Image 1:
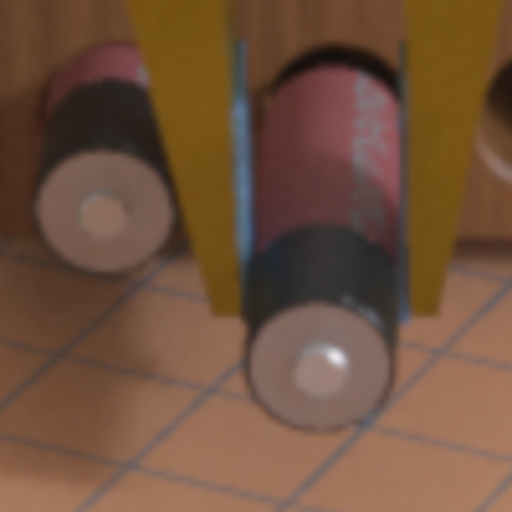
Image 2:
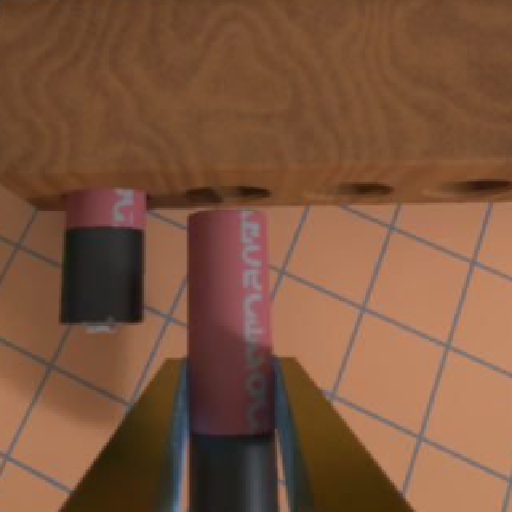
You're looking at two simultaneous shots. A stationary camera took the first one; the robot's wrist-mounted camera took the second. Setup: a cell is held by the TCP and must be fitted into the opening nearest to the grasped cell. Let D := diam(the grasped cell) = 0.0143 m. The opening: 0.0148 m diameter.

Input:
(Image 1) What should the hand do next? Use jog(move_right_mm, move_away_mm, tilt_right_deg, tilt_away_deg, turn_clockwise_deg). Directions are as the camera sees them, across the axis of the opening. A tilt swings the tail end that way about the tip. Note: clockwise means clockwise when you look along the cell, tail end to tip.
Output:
jog(0.1, 0.0, 0, 0, 0)
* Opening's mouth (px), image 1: (335, 117)
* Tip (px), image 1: (333, 132)
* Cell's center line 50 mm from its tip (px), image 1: (319, 367)
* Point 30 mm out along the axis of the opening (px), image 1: (327, 251)
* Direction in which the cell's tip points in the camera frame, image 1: [0.02, -0.54, 0.84]
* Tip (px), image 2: (226, 214)
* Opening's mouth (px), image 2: (226, 194)
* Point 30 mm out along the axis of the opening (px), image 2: (230, 375)
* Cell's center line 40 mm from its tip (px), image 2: (232, 468)
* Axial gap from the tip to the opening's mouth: 4 mm
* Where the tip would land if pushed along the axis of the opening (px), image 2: (226, 194)
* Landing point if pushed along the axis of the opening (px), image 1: (334, 117)
